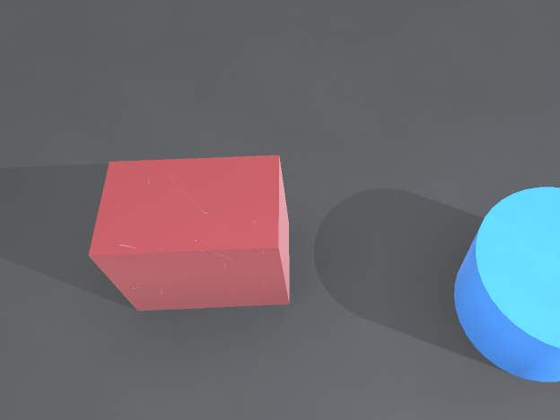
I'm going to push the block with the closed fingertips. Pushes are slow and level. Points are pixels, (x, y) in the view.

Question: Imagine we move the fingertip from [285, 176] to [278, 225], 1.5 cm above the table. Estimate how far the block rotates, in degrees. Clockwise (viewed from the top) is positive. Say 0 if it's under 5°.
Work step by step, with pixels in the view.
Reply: In the view, it goes mostly down.
The center of mass is at [204, 237]. Projected to the push's height, it's at [210, 249].
The push's line passes right of the center of mass.
Pushing down, right of the center of mass, turns it clockwise.
Answer: 21
